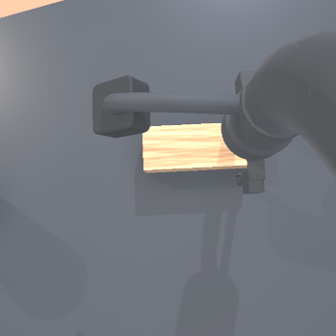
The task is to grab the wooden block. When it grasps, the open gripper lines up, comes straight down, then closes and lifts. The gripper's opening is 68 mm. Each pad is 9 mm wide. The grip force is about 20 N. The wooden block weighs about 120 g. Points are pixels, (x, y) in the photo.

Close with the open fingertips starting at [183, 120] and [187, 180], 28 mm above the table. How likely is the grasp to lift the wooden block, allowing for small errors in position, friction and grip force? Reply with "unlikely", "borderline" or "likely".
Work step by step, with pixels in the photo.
Way in: clear.
The fingers overlap it by 6 mm from their tips.
Width at the pads: 48 mm
Once gripped, the pads press on it head-on.
Weight: about 120 g
Center of mass: [196, 148], 13 mm horizontally from the middle of where it's gripped
The pads can hold that.
Answer: likely
